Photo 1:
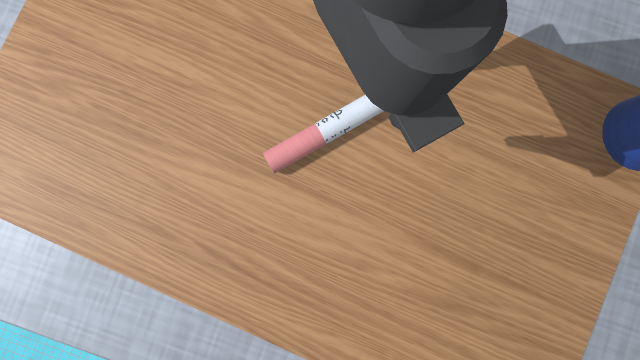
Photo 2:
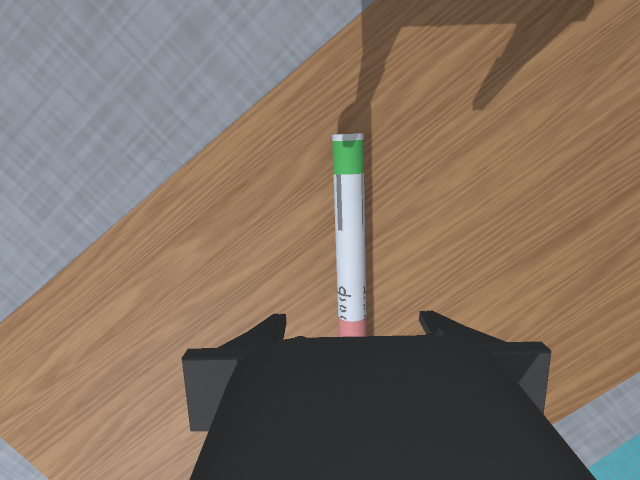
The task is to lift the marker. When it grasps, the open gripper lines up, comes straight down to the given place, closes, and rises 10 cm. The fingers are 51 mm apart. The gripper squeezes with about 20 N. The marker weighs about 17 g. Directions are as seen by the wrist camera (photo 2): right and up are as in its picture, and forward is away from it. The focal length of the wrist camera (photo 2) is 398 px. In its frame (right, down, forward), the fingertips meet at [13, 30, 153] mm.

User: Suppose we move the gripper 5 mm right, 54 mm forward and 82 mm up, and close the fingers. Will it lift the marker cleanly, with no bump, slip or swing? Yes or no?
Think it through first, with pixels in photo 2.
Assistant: Open fingertips: [304, 141] and [402, 138]
Their height above the table: 5 mm
Way in: clear.
The fingers overlap it by 11 mm from their tips.
Width at the pads: 15 mm
Once gripped, the pads press on it head-on.
Weight: about 17 g
Center of mass: [351, 265], 67 mm horizontally from the middle of where it's gripped
The pads can hold that.
Answer: Yes

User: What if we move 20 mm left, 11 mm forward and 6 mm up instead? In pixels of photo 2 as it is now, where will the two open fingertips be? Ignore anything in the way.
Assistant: [240, 298] and [363, 295]

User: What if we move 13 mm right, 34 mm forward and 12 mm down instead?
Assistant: [320, 330] and [428, 328]

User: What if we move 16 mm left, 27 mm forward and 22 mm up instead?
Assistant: [256, 258] and [369, 256]

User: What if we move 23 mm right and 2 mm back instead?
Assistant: [346, 319] and [481, 316]
